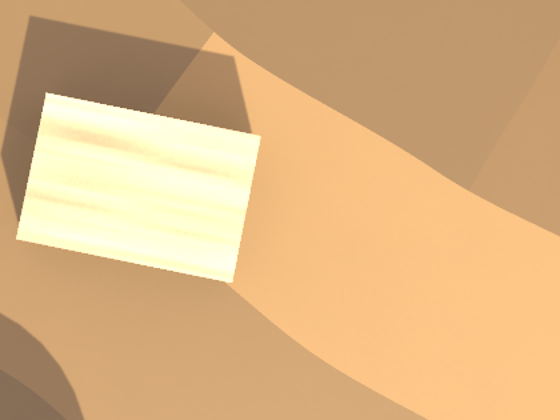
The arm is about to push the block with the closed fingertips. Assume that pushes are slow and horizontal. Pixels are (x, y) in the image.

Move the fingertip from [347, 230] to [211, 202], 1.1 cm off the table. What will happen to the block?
It slides along with almost no turn.
